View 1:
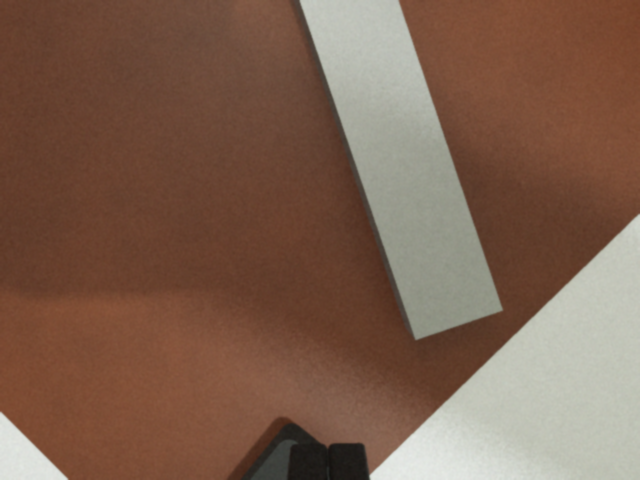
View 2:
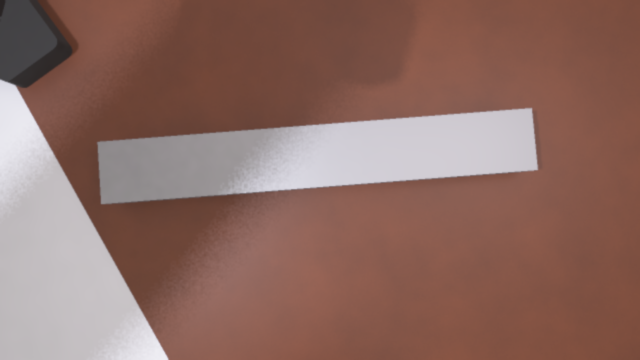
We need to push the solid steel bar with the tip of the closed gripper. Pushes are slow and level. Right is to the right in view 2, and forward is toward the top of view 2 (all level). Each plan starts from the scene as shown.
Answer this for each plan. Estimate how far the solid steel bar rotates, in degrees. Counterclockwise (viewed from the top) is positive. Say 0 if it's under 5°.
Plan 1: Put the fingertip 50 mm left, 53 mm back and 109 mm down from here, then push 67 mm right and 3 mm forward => 0
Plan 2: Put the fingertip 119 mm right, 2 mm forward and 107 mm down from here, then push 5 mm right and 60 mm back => 15
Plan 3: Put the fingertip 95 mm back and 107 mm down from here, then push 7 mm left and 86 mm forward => -23
